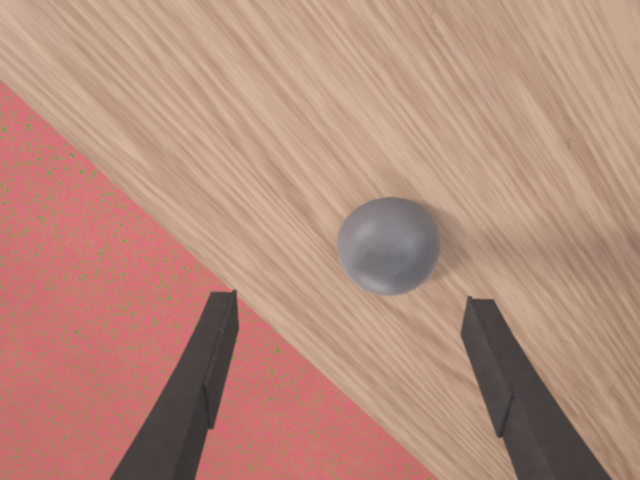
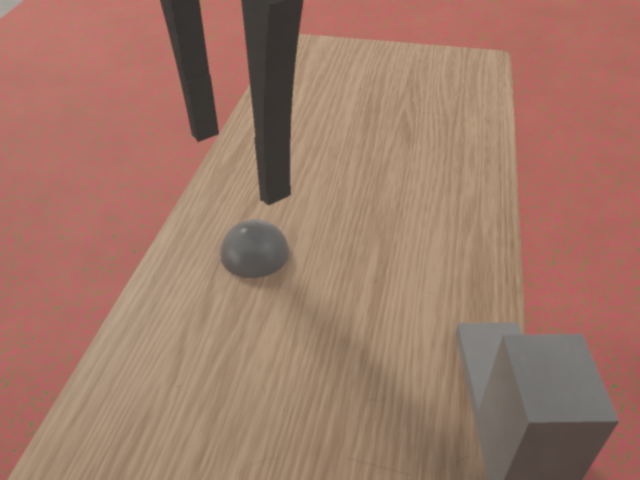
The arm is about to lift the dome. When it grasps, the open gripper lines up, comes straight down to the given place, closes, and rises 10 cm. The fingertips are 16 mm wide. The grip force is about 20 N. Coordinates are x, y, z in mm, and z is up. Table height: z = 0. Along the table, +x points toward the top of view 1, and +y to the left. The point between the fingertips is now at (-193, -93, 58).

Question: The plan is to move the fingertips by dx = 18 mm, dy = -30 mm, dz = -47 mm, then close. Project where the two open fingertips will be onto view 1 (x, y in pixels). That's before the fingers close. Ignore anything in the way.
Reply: (327, 204) and (516, 209)

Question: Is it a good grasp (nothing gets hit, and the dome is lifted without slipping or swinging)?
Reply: No.

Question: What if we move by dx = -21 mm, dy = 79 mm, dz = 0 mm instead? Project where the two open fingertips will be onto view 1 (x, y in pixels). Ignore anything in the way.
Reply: (24, 354) and (235, 360)

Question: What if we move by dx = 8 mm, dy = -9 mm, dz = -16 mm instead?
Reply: (268, 263) and (481, 269)

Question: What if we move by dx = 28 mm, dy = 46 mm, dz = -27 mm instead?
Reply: (116, 198) and (327, 203)

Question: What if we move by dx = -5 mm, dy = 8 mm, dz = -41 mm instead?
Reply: (235, 260) and (418, 265)

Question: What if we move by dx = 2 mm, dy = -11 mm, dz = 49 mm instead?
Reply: (249, 420) and (555, 429)

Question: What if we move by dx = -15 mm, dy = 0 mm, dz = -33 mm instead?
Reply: (253, 291) and (439, 296)

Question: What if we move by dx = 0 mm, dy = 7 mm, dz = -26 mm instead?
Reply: (231, 268) and (430, 274)
